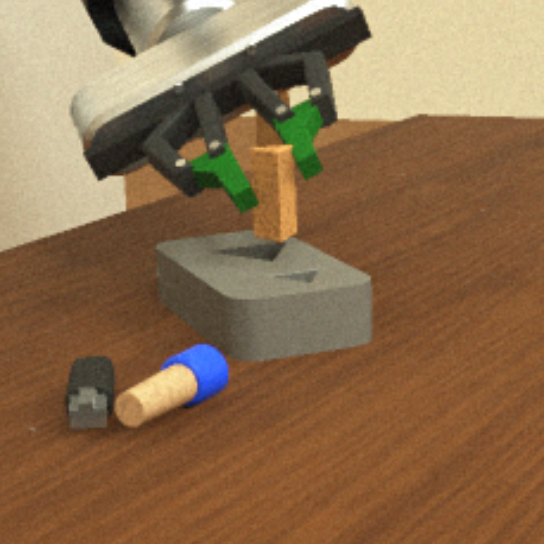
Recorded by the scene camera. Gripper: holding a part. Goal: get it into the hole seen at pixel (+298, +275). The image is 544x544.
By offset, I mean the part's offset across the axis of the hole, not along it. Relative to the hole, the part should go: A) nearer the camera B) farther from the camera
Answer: A
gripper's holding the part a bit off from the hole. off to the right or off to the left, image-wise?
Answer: to the left
